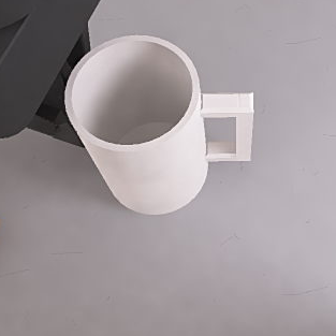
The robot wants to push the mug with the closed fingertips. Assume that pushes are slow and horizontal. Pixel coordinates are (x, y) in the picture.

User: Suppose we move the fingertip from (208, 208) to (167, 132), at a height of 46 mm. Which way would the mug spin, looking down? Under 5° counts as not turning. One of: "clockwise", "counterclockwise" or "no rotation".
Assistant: counterclockwise

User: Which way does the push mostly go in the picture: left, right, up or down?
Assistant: up
